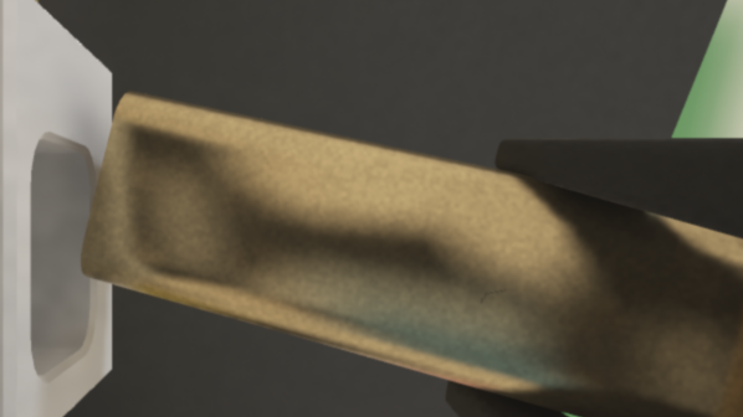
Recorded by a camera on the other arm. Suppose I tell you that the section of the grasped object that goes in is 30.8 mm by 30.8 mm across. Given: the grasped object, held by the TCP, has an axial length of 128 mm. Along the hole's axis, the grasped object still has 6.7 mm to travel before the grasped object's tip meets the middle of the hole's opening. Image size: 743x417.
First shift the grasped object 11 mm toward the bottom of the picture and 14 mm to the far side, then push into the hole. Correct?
Not yet. That move goes the wrong way. Tilt the grasped object's rear end 14° toward the top of the picture and 7° to the far side, pivoting on its tip. Move the grasped object 11 mm toward the bottom of the picture and 14 mm to the near side. Then slide it straight in.
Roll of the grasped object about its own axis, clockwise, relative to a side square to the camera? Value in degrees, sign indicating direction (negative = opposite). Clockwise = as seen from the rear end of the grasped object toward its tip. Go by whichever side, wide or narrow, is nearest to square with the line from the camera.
0
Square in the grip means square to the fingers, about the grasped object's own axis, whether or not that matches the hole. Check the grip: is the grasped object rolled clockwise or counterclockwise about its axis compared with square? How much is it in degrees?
Clockwise, 13°
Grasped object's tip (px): (129, 188)
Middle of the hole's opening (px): (69, 253)
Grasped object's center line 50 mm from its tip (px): (423, 261)
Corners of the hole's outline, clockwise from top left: (33, 132), (95, 155), (95, 342), (32, 387)
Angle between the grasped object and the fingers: 60°
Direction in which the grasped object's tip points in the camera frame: [-0.94, -0.24, 0.23]
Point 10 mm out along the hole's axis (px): (132, 254)
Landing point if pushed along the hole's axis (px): (91, 188)
